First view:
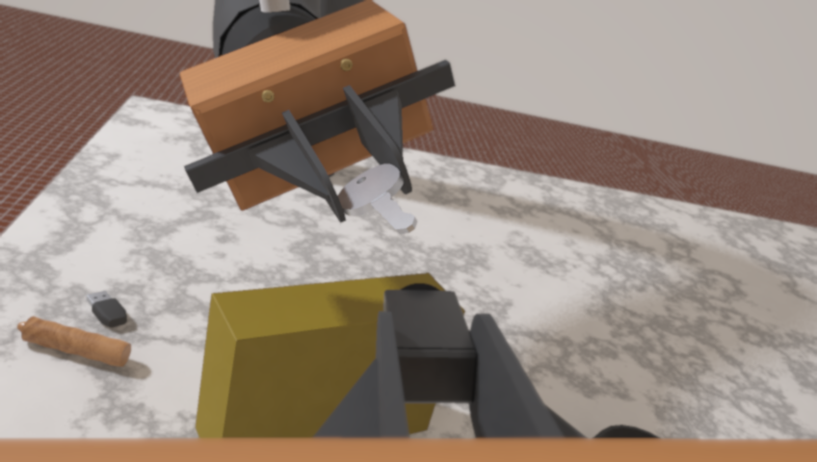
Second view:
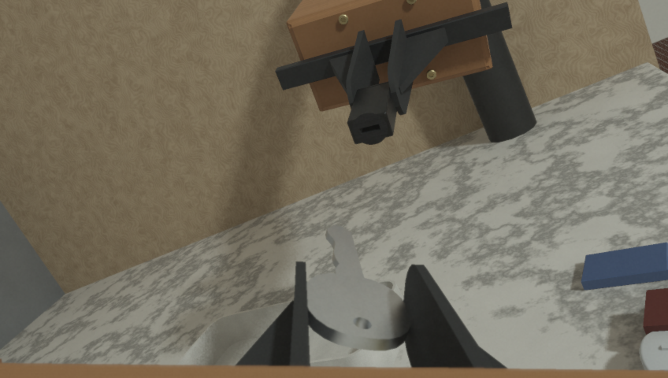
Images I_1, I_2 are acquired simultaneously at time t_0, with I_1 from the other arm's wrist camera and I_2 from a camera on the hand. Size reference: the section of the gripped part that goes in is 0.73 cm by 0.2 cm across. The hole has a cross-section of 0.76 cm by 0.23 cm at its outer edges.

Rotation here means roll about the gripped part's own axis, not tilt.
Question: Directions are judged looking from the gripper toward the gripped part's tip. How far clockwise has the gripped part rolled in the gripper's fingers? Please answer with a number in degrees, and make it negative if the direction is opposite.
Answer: +10
